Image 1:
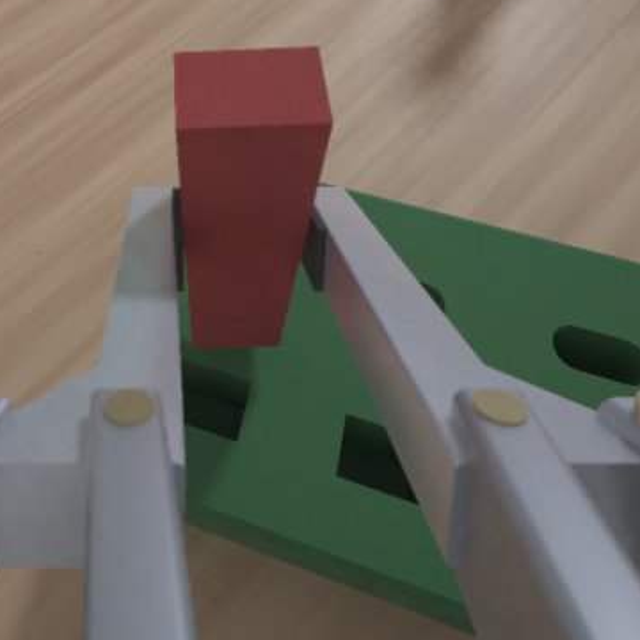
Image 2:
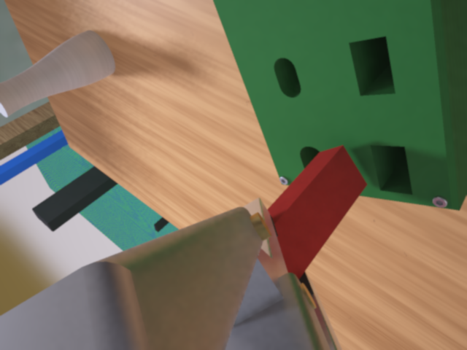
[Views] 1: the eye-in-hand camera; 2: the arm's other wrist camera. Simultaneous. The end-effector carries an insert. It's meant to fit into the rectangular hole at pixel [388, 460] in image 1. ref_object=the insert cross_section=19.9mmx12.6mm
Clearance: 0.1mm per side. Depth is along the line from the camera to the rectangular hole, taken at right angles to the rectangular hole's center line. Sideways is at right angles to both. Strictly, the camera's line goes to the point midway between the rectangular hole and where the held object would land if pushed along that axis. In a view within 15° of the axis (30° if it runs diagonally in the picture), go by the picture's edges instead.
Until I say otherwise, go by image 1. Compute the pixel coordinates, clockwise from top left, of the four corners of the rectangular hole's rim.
(345, 413), (439, 444), (434, 510), (336, 476)
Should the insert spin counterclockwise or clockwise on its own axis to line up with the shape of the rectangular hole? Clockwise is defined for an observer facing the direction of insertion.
Clockwise
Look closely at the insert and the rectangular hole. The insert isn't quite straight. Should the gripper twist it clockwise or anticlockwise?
clockwise
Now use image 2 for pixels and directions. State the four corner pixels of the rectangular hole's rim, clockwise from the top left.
(348, 42), (386, 36), (395, 93), (360, 95)
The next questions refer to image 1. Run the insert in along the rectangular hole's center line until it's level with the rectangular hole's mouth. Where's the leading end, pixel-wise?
(232, 329)
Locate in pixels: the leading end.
(233, 320)
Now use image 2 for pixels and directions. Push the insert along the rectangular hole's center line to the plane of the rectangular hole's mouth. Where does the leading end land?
(350, 158)
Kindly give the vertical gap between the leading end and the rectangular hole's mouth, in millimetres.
7.2 mm
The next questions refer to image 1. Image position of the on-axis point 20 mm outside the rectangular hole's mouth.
(408, 441)
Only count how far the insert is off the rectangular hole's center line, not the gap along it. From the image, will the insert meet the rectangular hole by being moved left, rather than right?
No
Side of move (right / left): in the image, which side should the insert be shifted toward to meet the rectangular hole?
Right
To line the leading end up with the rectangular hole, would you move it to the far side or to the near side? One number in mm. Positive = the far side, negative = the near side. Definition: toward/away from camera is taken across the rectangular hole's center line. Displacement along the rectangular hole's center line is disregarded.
-9.0
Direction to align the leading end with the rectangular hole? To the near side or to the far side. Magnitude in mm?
Near side, 9.0 mm
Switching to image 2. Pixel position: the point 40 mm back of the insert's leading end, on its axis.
(291, 230)
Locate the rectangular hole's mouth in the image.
(372, 68)
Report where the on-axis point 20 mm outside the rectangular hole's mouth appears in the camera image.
(345, 94)
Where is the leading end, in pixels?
(343, 167)
